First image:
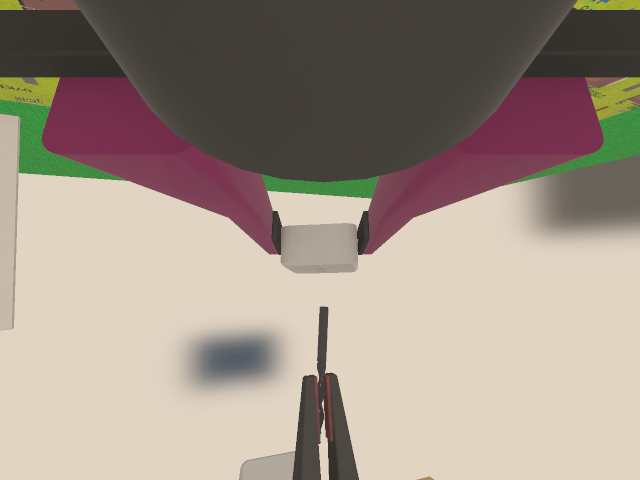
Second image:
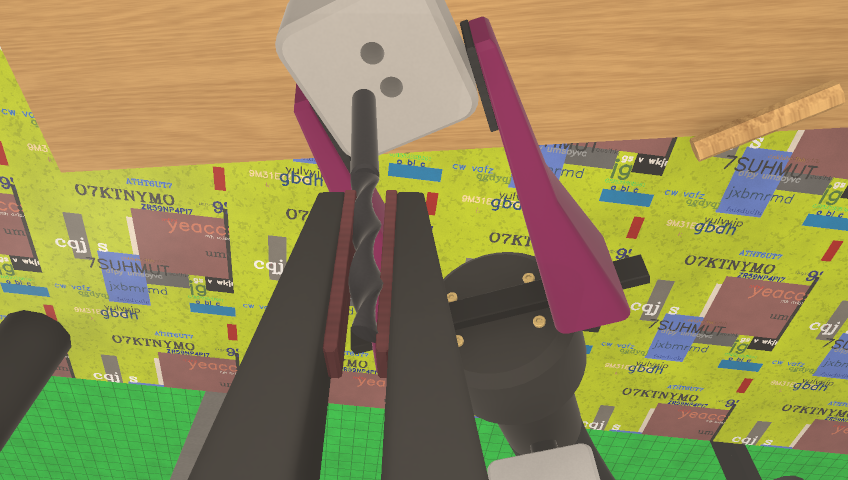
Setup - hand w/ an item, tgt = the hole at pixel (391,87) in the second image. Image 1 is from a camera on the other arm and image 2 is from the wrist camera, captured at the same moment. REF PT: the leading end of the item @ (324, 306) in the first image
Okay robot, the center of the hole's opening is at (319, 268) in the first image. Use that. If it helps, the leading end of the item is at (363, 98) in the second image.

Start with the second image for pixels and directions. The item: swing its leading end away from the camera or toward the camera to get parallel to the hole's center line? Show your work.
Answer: Leading end at (363, 98)
50 mm back along its center line: (366, 257)
If it were straight, that would be at (350, 269)
The difference has a component of 12.0 px toward the camera
At about 4.7 px/mm, that's 12.0 / 4.7 = 2.6 mm
Its back end leans asin(2.6 / 50) = 3° that way, so its leading end points away from the camera
Answer: Toward
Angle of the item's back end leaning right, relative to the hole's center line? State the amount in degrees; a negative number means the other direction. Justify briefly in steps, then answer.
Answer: Leading end at (363, 98)
50 mm back along its center line: (366, 257)
If it were straight, that would be at (350, 269)
The difference has a component of 14.9 px right
At about 6.75 px/mm, that's 14.9 / 6.75 = 2.2 mm
Its back end leans asin(2.2 / 50) = 3° that way, so its leading end points left
Answer: +3
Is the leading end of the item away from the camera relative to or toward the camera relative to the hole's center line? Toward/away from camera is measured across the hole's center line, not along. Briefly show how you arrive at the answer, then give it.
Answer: The second image: leading end at (363, 98), hole at (391, 87)
The first image: leading end at (324, 306), hole at (319, 268)
Let g be the gap along the axis, d the offset away from the second image's camera, and s the offset to the right in the second image
s ≈ -6.1 mm
In the second image it looks 2.5 mm out along the axis: 0.48 g + 0.87 d + 0.04 s = 2.5
In the first image it looks 20.9 mm out along the axis: 0.99 g - 0.11 d - 0.05 s = 20.9
Solving: g = 19.9 mm, d = -7.8 mm
Answer: Toward
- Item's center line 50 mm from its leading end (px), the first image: (319, 403)
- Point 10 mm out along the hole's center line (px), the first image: (319, 287)
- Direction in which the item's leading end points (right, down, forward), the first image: [0.05, -0.98, 0.18]
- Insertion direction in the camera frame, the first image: [-0.01, -0.98, 0.21]
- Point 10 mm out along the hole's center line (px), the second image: (391, 108)
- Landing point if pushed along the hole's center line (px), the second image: (367, 55)
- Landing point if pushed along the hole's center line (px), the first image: (323, 270)
